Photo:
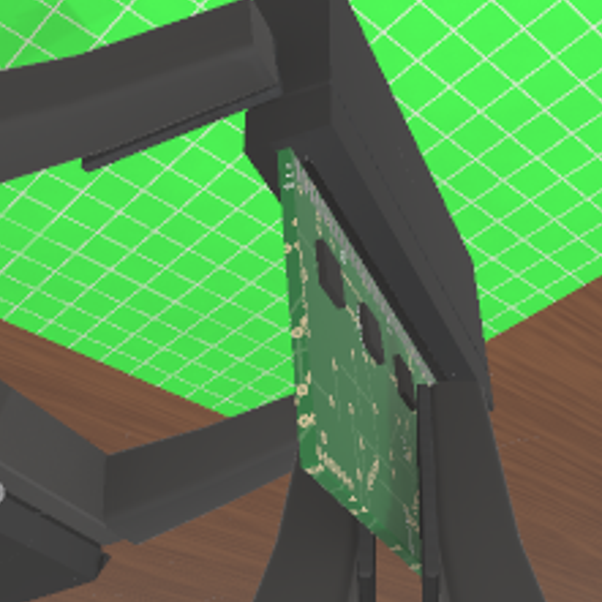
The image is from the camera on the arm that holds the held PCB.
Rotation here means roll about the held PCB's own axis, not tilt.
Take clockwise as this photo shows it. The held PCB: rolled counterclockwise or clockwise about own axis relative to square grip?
counterclockwise
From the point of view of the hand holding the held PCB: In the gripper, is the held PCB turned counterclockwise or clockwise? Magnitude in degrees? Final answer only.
counterclockwise, 17.5°
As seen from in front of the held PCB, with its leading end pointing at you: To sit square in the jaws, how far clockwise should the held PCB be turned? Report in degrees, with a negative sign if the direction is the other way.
-17.5
